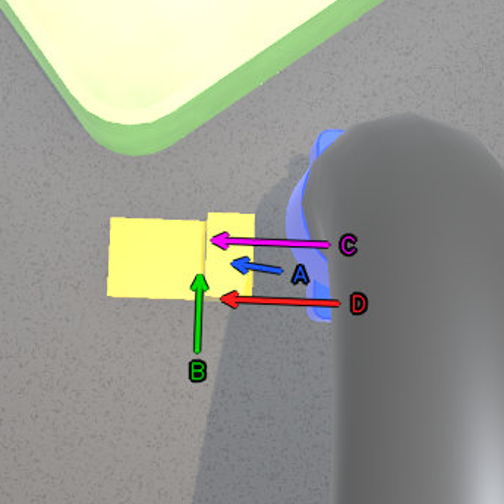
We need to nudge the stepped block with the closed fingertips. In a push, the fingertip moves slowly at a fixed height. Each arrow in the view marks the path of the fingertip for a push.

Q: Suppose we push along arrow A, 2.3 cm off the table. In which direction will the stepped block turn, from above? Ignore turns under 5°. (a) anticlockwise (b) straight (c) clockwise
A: b
